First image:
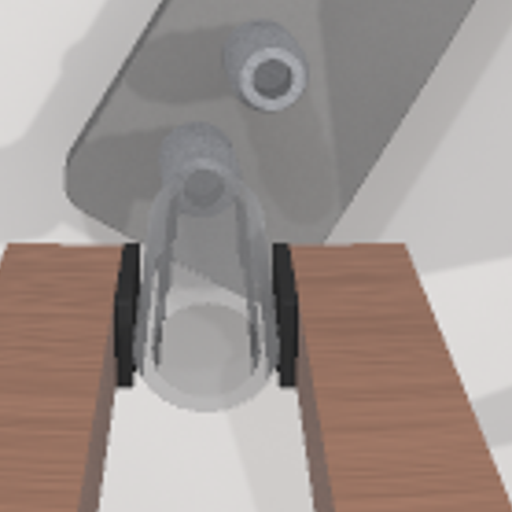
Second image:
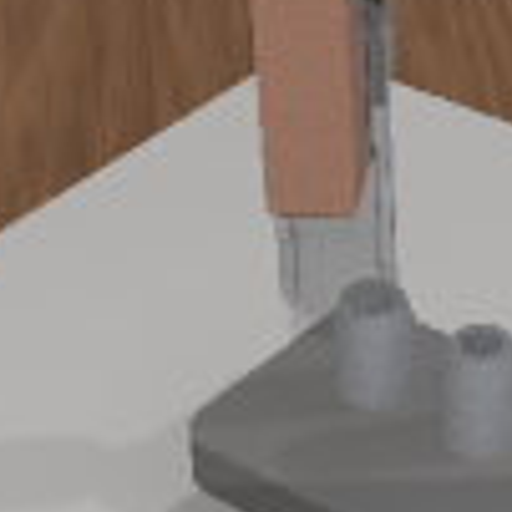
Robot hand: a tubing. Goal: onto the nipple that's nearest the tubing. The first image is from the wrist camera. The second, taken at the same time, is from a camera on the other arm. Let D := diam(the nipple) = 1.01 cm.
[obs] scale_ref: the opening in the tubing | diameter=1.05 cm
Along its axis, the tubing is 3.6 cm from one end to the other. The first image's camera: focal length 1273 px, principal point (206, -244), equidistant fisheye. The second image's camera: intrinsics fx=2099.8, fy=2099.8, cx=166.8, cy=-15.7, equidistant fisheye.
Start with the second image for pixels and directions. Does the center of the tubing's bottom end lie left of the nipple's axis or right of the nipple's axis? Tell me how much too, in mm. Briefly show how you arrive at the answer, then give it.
Leading end at (339, 288), nipple at (372, 296)
Gap along the axis ≈ 1.1 mm
Pushed straight on, it lands at (339, 296)
Its miss has a component of 33.4 px left
Scale that way ≈ 8.22 px/mm
Offset = 33.4 / 8.22 = 4.1 mm
Final answer: 4.1 mm left

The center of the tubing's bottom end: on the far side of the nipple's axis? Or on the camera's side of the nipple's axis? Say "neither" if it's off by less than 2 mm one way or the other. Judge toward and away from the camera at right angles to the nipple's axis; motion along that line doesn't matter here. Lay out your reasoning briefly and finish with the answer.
The second image: leading end at (339, 288), nipple at (372, 296)
The first image: leading end at (206, 222), nipple at (203, 188)
Let g be the gap along the axis, d the offset away from the second image's camera, and s the offset to the right in the second image
s ≈ -4.1 mm
In the second image it looks 1.1 mm out along the axis: 0.81 g + 0.58 d + 0.01 s = 1.1
In the first image it looks -0.6 mm across the axis (right is positive): -1.0 d + 0.07 s = -0.6
Solving: g = 1.2 mm, d = 0.3 mm
Final answer: neither
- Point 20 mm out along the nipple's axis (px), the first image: (216, 244)
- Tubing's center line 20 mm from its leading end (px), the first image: (206, 286)
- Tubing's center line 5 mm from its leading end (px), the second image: (337, 253)
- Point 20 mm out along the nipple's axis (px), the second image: (369, 157)
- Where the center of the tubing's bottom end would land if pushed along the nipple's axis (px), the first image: (205, 219)

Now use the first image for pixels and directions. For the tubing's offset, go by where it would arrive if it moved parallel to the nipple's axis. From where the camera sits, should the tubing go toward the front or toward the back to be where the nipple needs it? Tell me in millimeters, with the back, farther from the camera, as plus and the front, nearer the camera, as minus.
-4.0 mm

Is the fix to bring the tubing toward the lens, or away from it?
Toward the lens, 4.0 mm.
